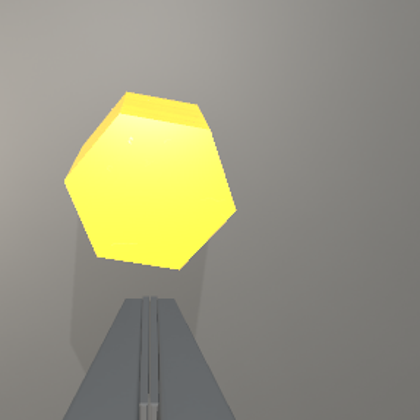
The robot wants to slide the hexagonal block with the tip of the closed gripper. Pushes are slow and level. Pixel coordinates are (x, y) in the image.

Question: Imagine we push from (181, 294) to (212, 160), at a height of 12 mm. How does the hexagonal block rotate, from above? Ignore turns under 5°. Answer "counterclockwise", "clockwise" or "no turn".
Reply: counterclockwise
